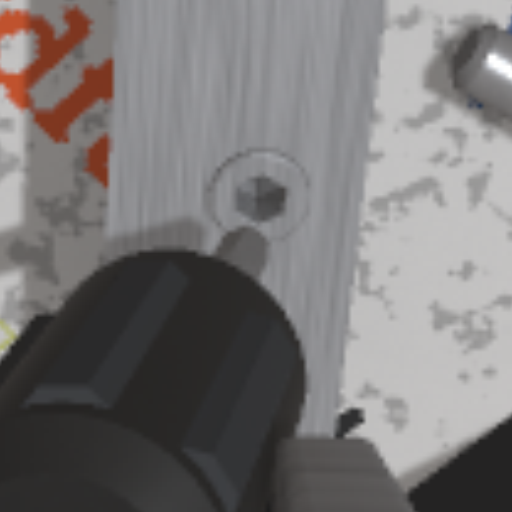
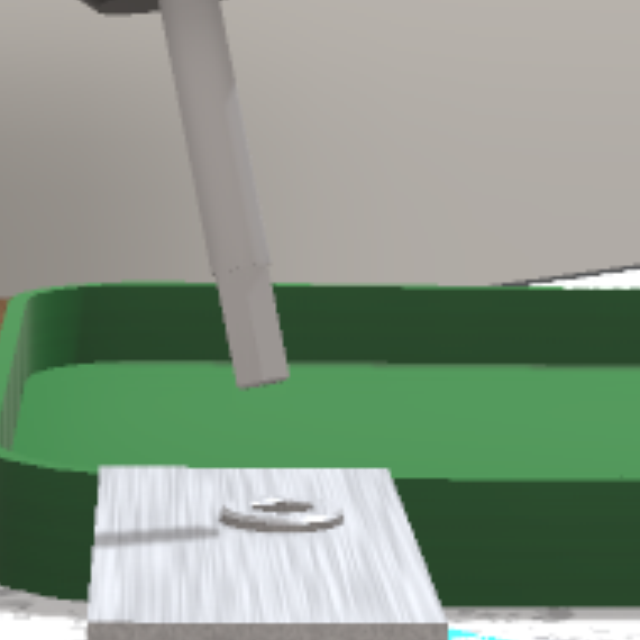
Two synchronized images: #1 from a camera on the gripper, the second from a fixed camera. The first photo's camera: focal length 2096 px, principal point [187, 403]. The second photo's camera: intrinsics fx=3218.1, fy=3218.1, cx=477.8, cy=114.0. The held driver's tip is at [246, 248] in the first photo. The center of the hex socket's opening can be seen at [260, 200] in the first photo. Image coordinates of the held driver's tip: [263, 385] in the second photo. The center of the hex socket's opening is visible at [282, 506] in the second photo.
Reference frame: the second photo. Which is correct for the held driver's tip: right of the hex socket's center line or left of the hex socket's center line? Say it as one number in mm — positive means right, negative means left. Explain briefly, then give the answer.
Tip at [263, 385], hex socket at [282, 506]
Gap along the axis ≈ 10.4 mm
Pushed straight in, it lands at [261, 506]
Its miss has a component of 21.4 px left
Scale that way ≈ 11.77 px/mm
Offset = 21.4 / 11.77 = 1.8 mm
=> -1.8
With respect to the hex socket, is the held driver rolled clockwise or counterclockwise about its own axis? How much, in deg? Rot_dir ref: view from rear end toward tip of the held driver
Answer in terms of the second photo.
0 degrees
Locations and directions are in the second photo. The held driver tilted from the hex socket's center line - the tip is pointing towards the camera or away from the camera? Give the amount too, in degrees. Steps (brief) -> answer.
If it were straight, the held driver would be seen about 81° from end-on
It's seen about 91° from end-on
Its rear end leans 91 - 81 = 10° away from the camera, so its tip points towards the camera
=> 10 degrees towards
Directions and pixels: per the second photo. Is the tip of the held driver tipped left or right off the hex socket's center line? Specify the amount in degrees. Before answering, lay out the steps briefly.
Tip at [263, 385]
30 mm back along its center line: [196, 40]
If it were straight, that would be at [271, 31]
The difference has a component of 75.6 px left
At about 11.81 px/mm, that's 75.6 / 11.81 = 6.4 mm
Its rear end leans asin(6.4 / 30) = 12° that way, so its tip points right
=> 12 degrees right
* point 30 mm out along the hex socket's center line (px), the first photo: [273, 351]
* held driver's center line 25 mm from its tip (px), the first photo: [201, 329]
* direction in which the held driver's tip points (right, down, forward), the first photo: [0.18, -0.35, 0.92]
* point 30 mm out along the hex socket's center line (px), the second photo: [290, 155]
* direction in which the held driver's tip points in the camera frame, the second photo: [0.20, 0.98, -0.09]
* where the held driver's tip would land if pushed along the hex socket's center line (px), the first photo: [242, 199]
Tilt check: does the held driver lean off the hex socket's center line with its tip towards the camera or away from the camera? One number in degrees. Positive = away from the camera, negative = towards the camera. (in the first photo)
13
